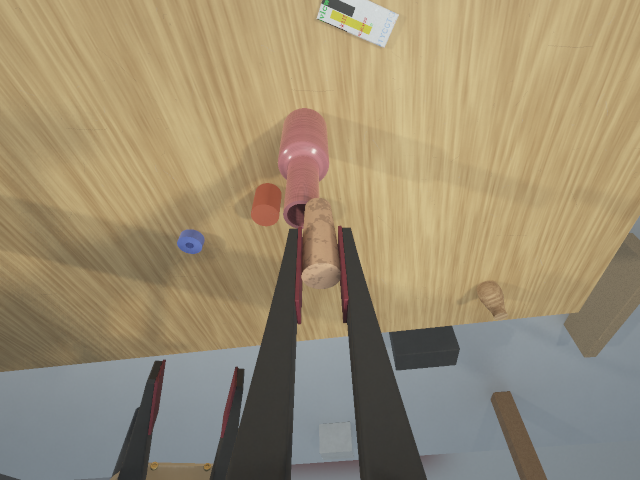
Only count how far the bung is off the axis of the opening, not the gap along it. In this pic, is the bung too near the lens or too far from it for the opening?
Too near

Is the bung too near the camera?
Yes

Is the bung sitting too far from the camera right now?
No

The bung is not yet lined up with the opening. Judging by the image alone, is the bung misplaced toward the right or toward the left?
Toward the right
